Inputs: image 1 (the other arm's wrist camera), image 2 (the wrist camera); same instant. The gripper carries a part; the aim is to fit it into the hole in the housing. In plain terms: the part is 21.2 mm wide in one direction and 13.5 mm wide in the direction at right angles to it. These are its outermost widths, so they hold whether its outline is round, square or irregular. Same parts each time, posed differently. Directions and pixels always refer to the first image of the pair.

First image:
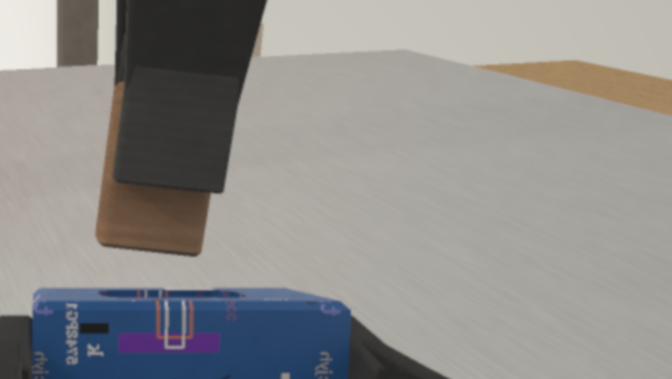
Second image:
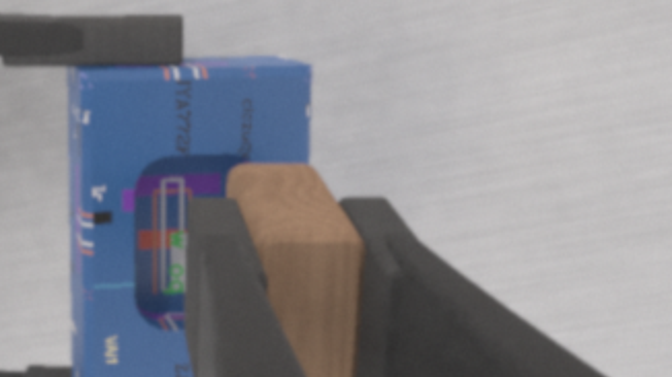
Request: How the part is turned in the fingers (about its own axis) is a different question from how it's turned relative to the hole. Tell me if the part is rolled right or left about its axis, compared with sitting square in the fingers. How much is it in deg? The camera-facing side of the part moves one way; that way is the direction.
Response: 0°
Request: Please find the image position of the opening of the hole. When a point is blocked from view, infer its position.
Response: (170,293)
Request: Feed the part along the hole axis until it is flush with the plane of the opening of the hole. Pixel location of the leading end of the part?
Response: (145,290)

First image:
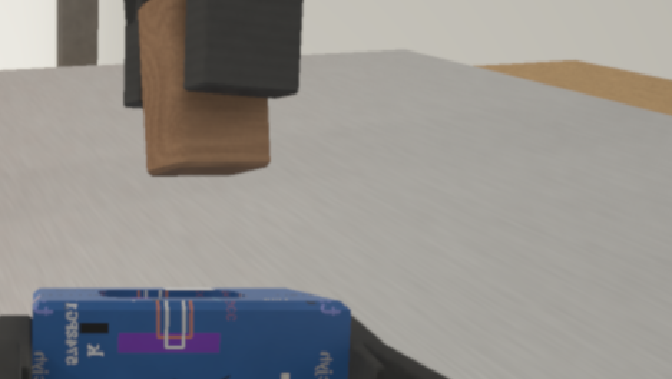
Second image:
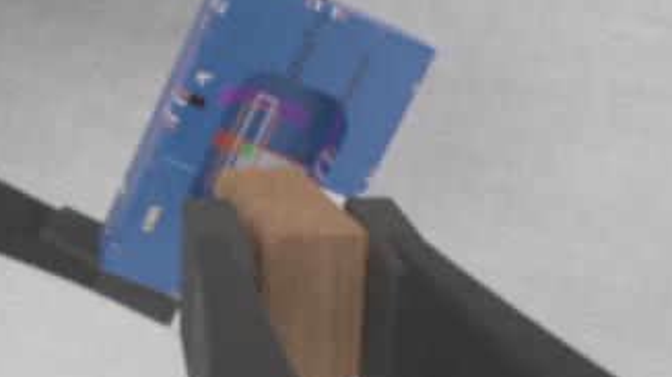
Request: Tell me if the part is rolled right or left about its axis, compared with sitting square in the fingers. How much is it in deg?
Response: 0°
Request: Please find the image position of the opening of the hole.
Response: (170,293)
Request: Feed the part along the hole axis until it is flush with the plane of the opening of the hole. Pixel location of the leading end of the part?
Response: (204,294)

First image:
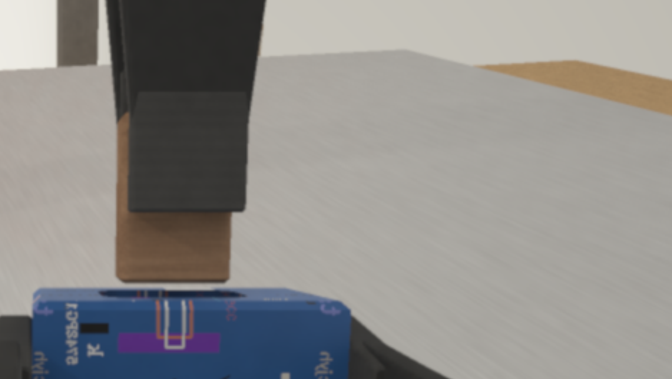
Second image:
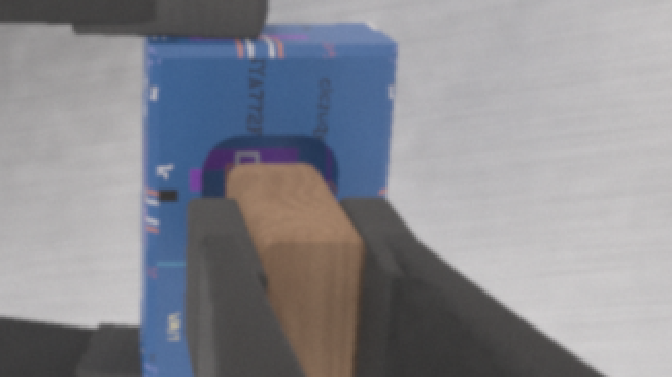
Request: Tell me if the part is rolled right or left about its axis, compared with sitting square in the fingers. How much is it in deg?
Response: 0°
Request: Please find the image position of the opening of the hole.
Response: (170,293)
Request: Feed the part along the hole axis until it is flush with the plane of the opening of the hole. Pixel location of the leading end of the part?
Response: (170,293)

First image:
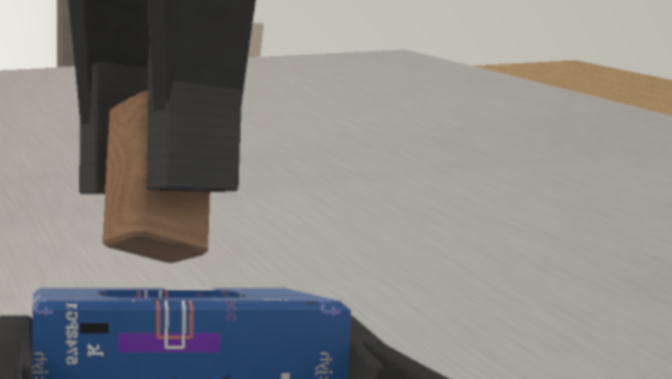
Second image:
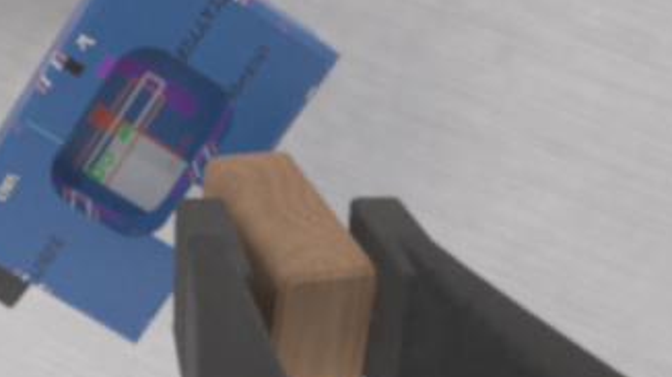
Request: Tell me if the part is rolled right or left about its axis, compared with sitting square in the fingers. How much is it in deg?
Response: 1° left
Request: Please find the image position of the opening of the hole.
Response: (170,293)
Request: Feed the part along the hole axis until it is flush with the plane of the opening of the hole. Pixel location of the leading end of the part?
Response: (154,287)

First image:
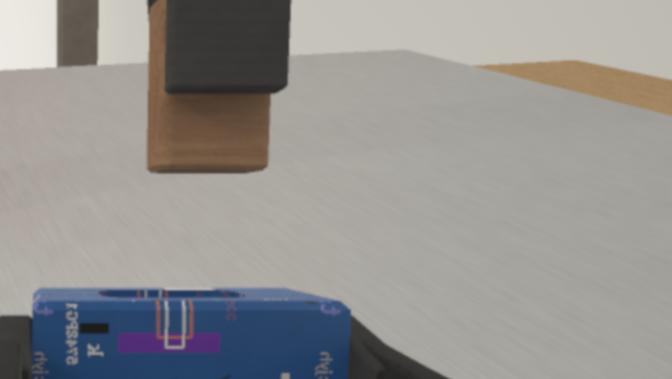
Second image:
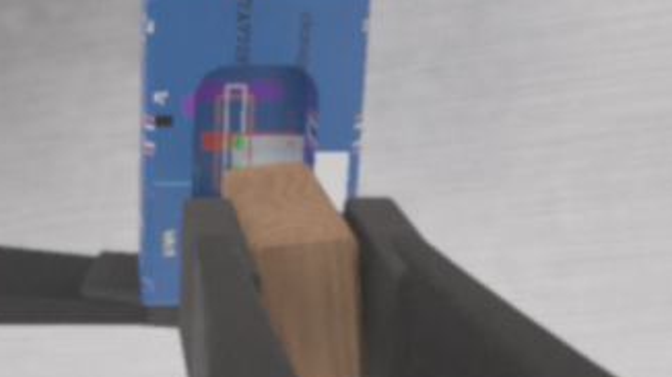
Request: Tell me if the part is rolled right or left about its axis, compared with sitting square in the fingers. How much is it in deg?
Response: 7° right
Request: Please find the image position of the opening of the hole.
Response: (170,293)
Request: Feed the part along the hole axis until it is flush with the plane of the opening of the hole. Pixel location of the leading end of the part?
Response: (202,293)
